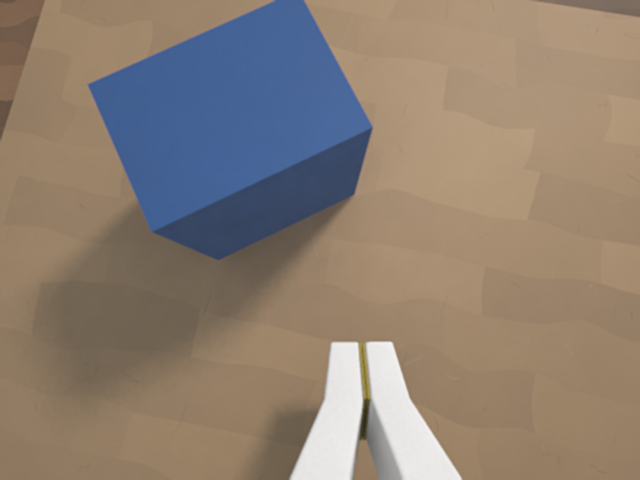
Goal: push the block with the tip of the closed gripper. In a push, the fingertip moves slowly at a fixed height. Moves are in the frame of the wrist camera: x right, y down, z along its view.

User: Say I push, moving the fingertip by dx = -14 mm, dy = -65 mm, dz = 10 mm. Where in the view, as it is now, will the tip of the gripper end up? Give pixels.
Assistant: (310, 146)

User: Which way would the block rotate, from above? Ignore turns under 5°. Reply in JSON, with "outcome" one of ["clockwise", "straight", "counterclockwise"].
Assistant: {"outcome": "counterclockwise"}

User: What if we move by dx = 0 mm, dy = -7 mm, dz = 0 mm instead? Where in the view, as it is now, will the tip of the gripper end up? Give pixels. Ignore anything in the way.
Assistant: (359, 341)

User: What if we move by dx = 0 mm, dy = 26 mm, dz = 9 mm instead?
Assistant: (357, 441)
